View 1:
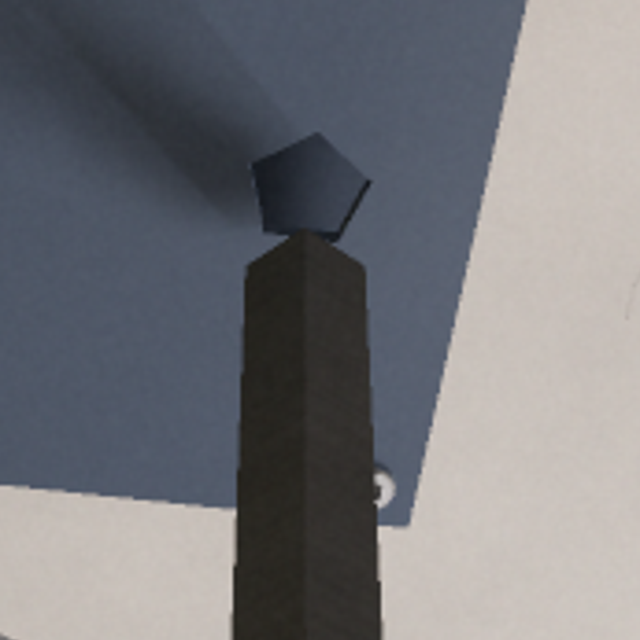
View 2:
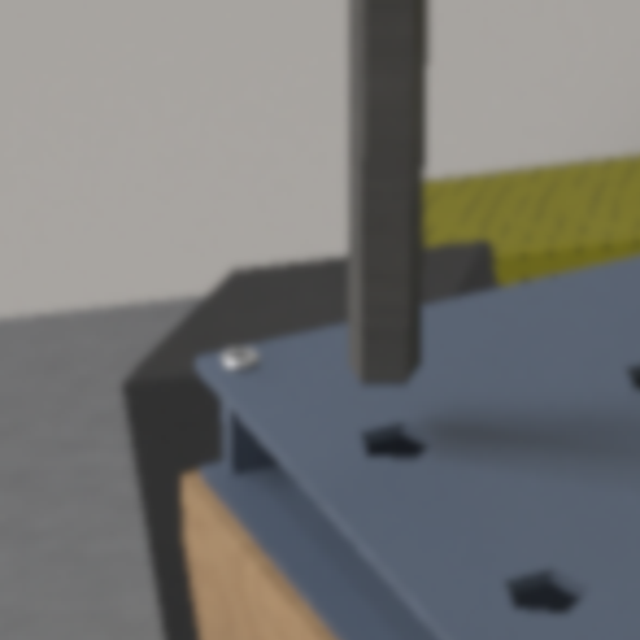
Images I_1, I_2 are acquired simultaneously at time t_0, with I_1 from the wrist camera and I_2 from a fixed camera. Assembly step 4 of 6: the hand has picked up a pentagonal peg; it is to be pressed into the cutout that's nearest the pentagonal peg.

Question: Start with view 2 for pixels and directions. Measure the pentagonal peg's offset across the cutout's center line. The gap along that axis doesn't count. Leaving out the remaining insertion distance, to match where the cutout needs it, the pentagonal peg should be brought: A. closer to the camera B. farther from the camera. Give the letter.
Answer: A

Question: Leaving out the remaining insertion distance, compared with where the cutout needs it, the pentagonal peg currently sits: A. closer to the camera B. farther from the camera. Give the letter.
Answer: B

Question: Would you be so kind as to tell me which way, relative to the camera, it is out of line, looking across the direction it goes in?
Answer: Away from the camera

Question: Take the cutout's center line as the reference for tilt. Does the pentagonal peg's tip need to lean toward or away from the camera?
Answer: It needs to lean away from the camera.

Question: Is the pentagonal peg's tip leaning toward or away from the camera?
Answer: It's leaning toward the camera.

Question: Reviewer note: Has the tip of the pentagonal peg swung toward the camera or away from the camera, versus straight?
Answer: The tip has swung 2° toward the camera.

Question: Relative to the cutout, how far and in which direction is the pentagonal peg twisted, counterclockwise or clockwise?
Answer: It's twisted 10° counterclockwise.

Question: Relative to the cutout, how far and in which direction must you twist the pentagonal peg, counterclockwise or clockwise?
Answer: Twist it 10° clockwise.

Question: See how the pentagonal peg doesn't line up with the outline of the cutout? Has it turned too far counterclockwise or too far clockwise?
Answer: counterclockwise

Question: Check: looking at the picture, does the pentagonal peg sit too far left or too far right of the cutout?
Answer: Too far left

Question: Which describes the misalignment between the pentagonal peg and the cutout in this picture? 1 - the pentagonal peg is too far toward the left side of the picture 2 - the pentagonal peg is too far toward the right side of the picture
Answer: 1

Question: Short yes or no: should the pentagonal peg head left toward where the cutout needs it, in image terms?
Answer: No
